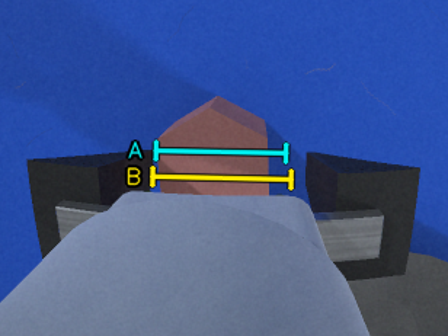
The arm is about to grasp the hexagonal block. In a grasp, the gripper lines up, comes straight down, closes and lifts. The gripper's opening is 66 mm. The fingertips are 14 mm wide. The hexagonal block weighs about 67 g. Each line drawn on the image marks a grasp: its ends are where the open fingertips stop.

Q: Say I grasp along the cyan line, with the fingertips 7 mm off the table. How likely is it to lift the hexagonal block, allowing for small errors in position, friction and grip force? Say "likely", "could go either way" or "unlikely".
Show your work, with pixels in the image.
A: Open fingertips: (156, 150) and (285, 153)
Way in: clear.
The fingers overlap it by 33 mm from their tips.
Width at the pads: 46 mm
Once gripped, the pads press on it head-on.
Weight: about 67 g
Center of mass: (216, 157), 1 mm horizontally from the middle of where it's gripped
The pads can hold that.
Answer: likely
